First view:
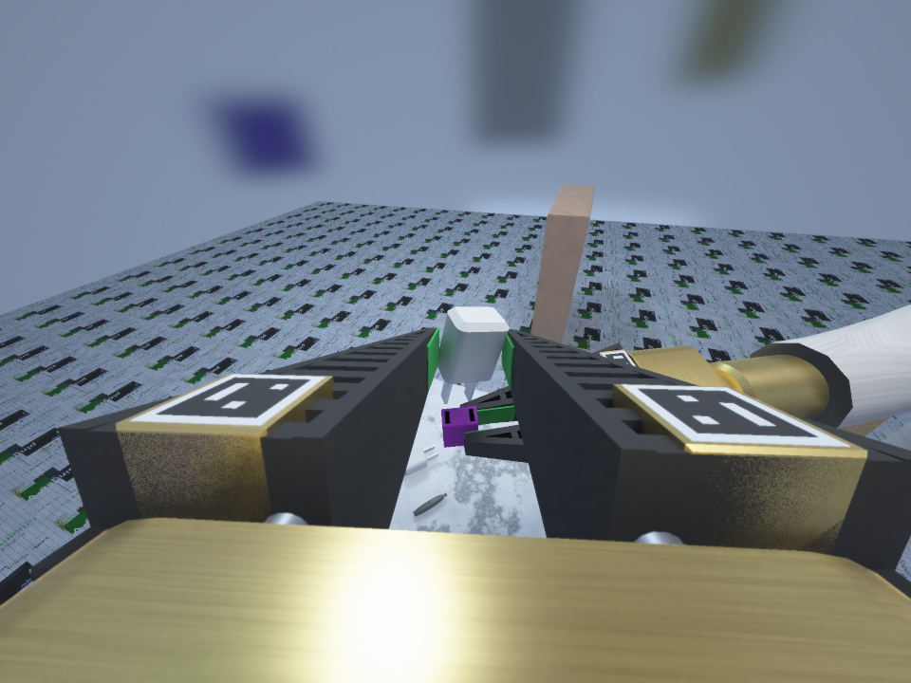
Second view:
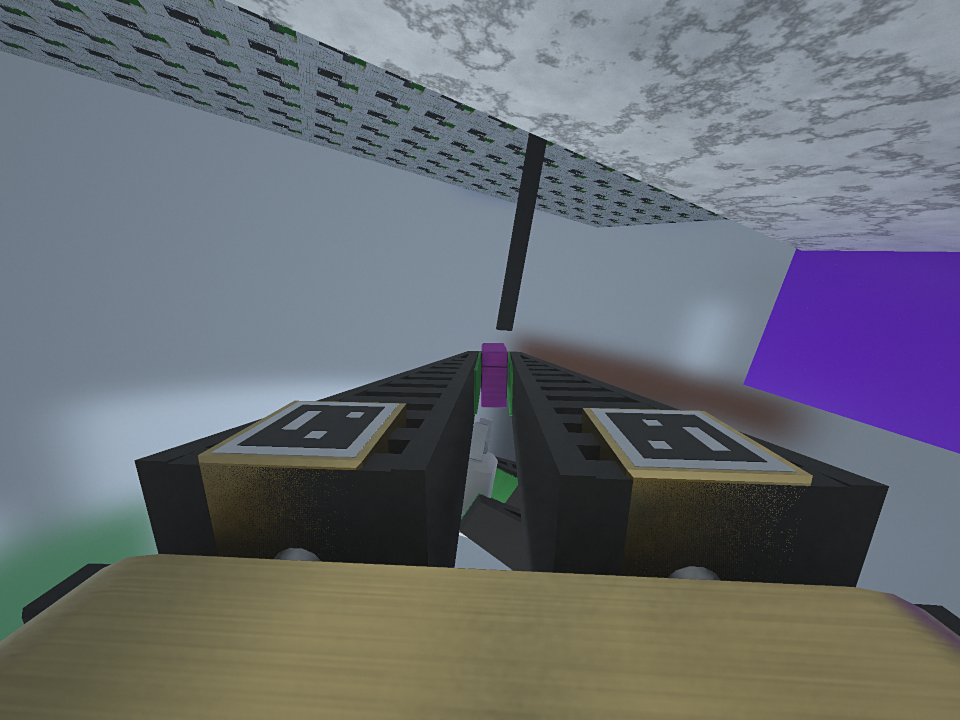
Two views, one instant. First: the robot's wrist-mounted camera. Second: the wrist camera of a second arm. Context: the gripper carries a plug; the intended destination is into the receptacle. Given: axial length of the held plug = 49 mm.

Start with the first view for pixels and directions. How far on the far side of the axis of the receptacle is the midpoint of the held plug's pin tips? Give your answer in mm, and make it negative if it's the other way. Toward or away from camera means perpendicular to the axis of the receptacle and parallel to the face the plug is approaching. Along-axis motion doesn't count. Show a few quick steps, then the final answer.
The first view: tip at (455,398), receptacle at (459,416)
The second view: tip at (484,420), receptacle at (492,399)
Let g be the gap along the axis, d the offset away from the first view's camera, and s the offset to the right in the first view
s ≈ -1.9 mm
In the first view it looks 8.4 mm out along the axis: 0.5 g + 0.86 d + 0.01 s = 8.4
In the second view it looks 9.7 mm out along the axis: 0.93 g + 0.05 d + 0.36 s = 9.7
Solving: g = 11.0 mm, d = 3.4 mm
Answer: 3.4
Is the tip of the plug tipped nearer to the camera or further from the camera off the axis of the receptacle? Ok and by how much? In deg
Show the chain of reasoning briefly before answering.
Tip at (455,398)
30 mm back along its center line: (469,351)
If it were straight, that would be at (455,359)
The difference has a component of 10.4 px further from the camera
At about 1.72 px/mm, that's 10.4 / 1.72 = 6.0 mm
Its rear end leans asin(6.0 / 30) = 12° that way, so its tip points nearer to the camera
Answer: 12 degrees nearer
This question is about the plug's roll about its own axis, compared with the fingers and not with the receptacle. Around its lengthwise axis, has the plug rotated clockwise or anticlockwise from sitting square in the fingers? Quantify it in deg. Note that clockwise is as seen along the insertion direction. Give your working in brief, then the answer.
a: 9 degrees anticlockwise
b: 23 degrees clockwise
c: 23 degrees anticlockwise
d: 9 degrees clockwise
Across its tip, its midline runs from (442,400) to (468,397)
Square in the fingers, that would run from (441,396) to (469,401)
So it's rolled about 23° anticlockwise
Answer: c
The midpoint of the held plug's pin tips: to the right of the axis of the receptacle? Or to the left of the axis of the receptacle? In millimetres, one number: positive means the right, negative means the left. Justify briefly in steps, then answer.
Tip at (455,398), receptacle at (459,416)
Gap along the axis ≈ 10.9 mm
Pushed straight in, it lands at (455,410)
Its miss has a component of 3.7 px to the left
Scale that way ≈ 1.92 px/mm
Offset = 3.7 / 1.92 = 1.9 mm
Answer: -1.9
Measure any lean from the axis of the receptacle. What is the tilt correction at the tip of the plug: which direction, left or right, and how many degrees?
Right, 12°
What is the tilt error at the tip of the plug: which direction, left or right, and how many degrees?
Left, 12°
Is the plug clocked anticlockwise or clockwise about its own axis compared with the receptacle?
Anticlockwise
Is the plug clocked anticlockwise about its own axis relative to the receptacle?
Yes
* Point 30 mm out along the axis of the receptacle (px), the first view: (459,381)
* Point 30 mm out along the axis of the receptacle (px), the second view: (491,459)
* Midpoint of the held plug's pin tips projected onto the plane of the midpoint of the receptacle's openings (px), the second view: (484,398)
